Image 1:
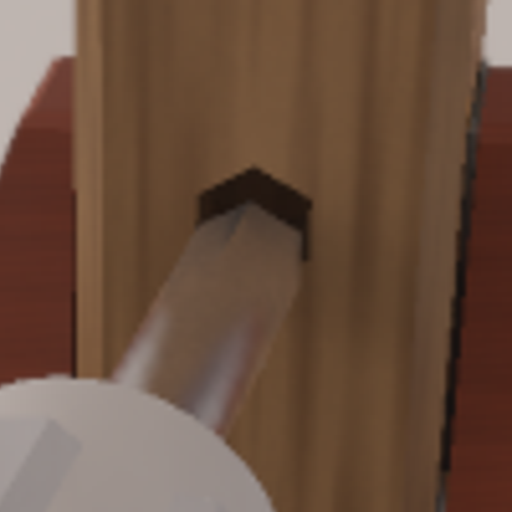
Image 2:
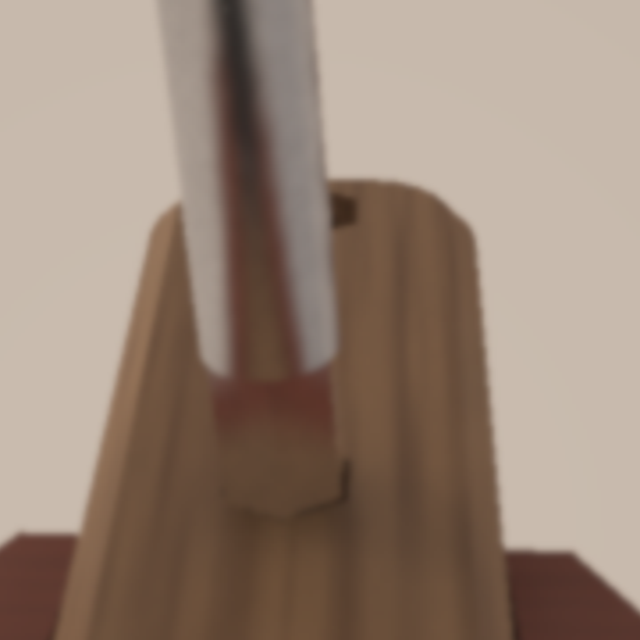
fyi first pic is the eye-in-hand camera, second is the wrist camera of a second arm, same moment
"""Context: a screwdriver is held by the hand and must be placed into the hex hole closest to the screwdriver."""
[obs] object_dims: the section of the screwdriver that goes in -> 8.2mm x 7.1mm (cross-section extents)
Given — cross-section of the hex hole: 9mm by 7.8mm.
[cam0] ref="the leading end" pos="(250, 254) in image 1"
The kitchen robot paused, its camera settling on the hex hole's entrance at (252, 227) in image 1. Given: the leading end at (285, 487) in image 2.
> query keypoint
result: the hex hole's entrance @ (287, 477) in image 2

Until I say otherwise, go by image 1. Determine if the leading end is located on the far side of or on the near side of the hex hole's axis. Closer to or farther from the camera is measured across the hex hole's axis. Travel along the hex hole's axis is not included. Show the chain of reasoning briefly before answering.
Image 1: leading end at (250, 254), hex hole at (252, 227)
Image 2: leading end at (285, 487), hex hole at (287, 477)
Let g be the gap along the axis, d the offset away from image 1's camera, and s the offset to the right in image 1
s ≈ 0.4 mm
In image 1 it looks 1.7 mm out along the axis: 0.42 g + 0.91 d = 1.7
In image 2 it looks -0.6 mm out along the axis: 0.83 g - 0.53 d - 0.15 s = -0.6
Solving: g = 0.4 mm, d = 1.7 mm
Final answer: far side
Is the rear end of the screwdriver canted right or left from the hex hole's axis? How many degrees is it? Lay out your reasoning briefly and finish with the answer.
Leading end at (250, 254)
30 mm back along its center line: (138, 463)
If it were straight, that would be at (186, 464)
The difference has a component of 46.2 px left
At about 16.69 px/mm, that's 46.2 / 16.69 = 2.8 mm
Its rear end leans asin(2.8 / 30) = 5° that way, so its leading end points right
Final answer: 5° left
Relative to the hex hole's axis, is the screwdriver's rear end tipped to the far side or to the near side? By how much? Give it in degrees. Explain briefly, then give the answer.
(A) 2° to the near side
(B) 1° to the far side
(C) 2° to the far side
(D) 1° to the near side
Leading end at (250, 254)
30 mm back along its center line: (138, 463)
If it were straight, that would be at (186, 464)
The difference has a component of 13.1 px to the far side
At about 14.48 px/mm, that's 13.1 / 14.48 = 0.9 mm
Its rear end leans asin(0.9 / 30) = 2° that way, so its leading end points to the near side
Final answer: C
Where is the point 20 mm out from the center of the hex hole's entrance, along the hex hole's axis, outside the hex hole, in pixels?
(212, 359)
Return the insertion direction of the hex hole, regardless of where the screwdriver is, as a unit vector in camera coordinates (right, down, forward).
[0.27, -0.57, 0.78]
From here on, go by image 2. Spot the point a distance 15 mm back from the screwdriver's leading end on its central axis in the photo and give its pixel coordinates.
(262, 268)
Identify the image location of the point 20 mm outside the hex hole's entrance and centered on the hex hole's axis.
(291, 179)
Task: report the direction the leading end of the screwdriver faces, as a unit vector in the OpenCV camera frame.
[0.09, 0.81, 0.58]
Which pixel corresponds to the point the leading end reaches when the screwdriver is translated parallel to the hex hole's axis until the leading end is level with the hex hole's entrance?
(285, 493)
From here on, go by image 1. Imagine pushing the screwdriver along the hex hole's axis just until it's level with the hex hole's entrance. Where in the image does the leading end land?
(251, 251)
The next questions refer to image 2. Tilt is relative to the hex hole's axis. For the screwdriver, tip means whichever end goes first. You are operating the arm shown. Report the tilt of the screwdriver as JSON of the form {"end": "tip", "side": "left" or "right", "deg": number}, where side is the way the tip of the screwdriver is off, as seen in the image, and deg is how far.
{"end": "tip", "side": "right", "deg": 6}
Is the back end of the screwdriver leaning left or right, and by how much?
Left, 6°
